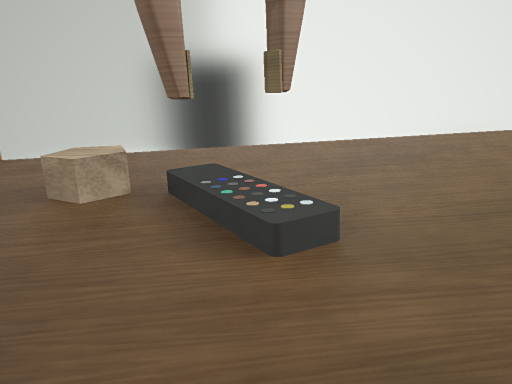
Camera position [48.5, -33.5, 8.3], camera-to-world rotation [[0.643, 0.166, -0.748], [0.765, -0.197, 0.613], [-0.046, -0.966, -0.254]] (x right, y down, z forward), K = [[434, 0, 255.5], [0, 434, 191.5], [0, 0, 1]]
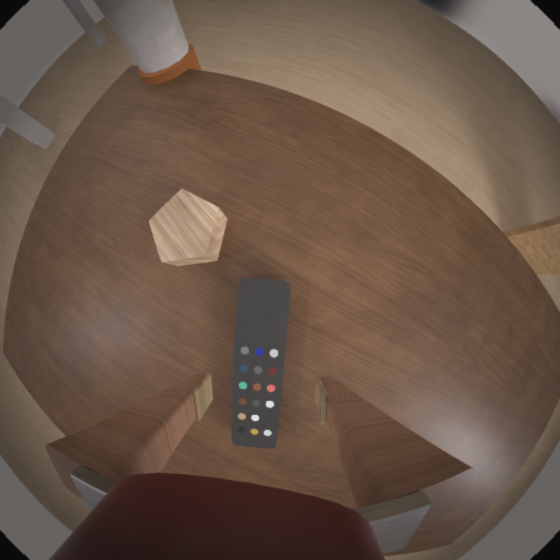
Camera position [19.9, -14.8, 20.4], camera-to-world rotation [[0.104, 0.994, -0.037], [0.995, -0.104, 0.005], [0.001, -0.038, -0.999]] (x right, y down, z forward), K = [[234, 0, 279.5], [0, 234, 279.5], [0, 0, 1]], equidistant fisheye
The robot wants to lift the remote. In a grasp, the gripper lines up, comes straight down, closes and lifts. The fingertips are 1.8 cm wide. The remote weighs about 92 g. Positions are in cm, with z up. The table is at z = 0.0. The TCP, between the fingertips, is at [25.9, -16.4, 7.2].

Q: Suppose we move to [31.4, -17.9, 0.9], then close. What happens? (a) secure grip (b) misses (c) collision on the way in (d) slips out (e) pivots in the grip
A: a

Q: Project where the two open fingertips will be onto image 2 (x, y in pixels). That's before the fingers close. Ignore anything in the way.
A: [225, 412] and [293, 414]

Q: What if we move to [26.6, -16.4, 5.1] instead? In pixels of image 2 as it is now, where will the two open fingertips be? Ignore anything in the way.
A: [222, 384] and [311, 385]

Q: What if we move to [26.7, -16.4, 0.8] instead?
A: [233, 366] and [305, 367]

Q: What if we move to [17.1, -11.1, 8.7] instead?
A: [285, 226] and [396, 230]

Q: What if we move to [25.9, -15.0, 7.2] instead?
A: [235, 385] and [339, 384]

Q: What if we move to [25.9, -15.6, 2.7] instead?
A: [238, 363] and [317, 363]

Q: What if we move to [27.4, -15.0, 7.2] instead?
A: [238, 407] and [339, 405]

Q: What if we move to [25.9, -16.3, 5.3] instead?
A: [222, 375] and [314, 376]
